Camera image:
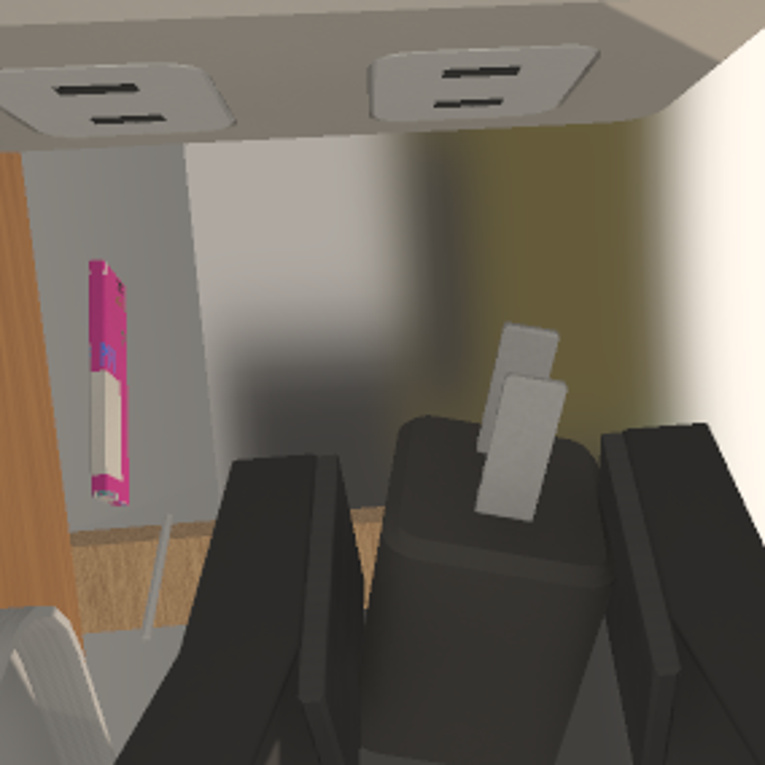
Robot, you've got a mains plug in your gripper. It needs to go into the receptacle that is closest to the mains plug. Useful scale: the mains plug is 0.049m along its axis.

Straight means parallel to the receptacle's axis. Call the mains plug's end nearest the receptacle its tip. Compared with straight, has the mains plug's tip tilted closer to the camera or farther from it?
Closer to the camera.
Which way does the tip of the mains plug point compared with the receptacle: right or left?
Right
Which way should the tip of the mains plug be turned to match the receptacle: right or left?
Left
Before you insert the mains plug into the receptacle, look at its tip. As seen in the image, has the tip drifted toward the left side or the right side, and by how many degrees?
The right side, 15 degrees
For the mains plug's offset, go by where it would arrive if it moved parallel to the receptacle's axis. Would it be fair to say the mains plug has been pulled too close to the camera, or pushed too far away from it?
pulled
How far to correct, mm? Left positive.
5 mm
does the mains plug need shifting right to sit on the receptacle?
no
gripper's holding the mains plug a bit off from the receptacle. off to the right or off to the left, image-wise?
to the right
